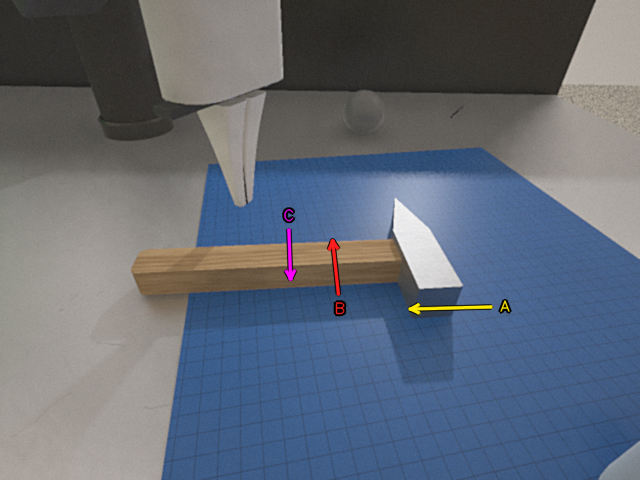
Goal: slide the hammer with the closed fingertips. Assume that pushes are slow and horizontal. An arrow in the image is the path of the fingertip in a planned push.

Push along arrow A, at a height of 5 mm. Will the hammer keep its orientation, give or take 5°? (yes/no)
no
